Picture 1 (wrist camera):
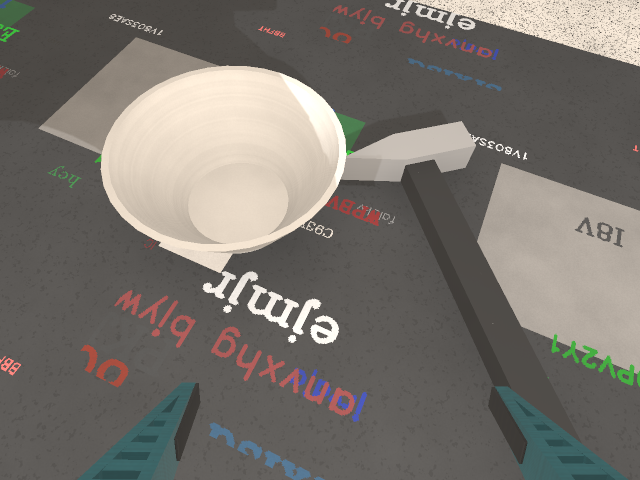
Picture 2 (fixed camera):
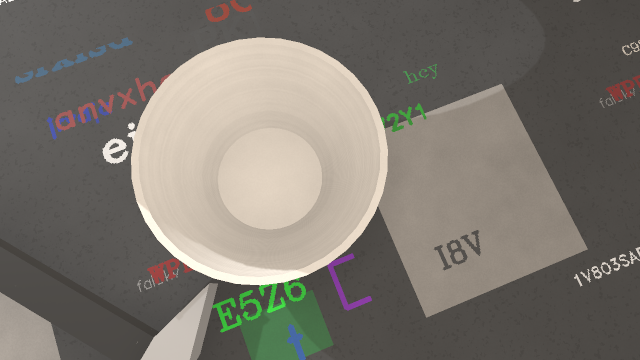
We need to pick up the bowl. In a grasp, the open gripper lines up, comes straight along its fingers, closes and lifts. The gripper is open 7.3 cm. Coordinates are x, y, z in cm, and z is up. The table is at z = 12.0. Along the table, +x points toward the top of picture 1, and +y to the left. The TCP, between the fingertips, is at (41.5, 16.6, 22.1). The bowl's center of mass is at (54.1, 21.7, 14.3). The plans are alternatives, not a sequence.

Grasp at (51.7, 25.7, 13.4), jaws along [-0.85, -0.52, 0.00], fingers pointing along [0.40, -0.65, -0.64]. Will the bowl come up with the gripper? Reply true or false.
false

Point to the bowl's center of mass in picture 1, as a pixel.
(234, 181)

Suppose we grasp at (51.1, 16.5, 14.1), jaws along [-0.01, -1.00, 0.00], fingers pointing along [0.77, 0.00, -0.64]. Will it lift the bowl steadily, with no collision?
No
